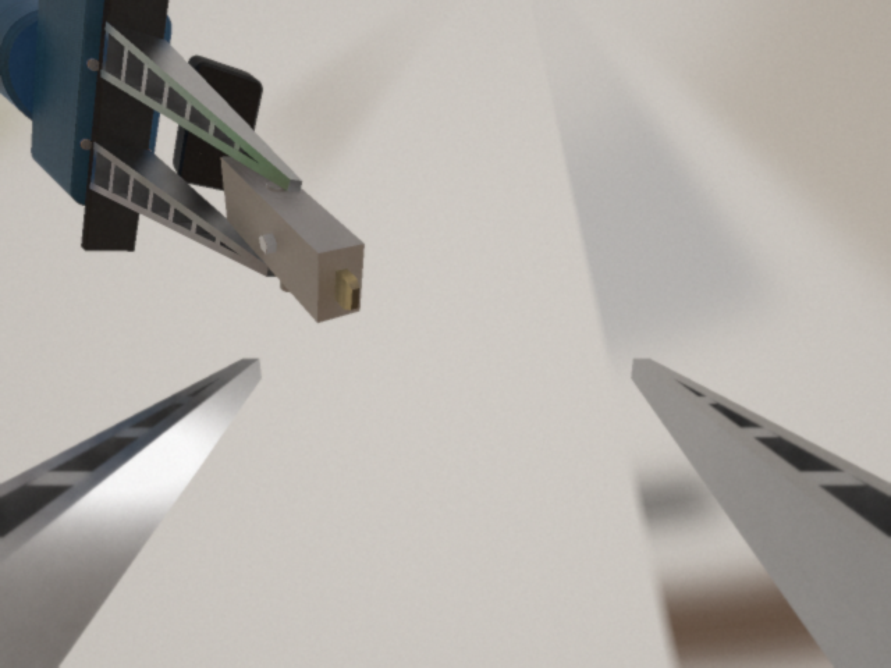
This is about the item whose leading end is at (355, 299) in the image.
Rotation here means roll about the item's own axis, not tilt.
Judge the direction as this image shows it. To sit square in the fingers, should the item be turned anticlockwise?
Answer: No
